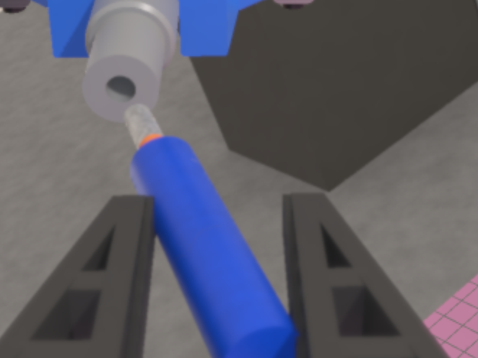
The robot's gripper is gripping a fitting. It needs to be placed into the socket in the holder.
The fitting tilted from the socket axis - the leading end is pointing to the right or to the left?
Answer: Left
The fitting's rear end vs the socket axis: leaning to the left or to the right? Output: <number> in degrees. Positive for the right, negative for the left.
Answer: 18
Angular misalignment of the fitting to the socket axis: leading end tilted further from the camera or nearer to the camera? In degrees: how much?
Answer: Further, 5°
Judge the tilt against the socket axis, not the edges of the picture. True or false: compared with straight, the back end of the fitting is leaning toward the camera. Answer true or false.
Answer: true
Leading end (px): [137, 115]
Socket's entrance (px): [120, 89]
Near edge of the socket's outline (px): [123, 76]
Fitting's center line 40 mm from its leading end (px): [237, 312]
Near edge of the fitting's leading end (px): [139, 103]
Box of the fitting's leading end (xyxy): [123, 103, 150, 128]
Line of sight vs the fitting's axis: 31°
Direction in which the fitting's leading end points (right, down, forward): [-0.31, -0.40, 0.86]
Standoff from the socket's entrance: 7.1 mm
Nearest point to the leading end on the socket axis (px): [115, 116]
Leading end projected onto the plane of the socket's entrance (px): [141, 89]
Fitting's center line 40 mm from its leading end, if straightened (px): [101, 335]
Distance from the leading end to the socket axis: 2.8 mm
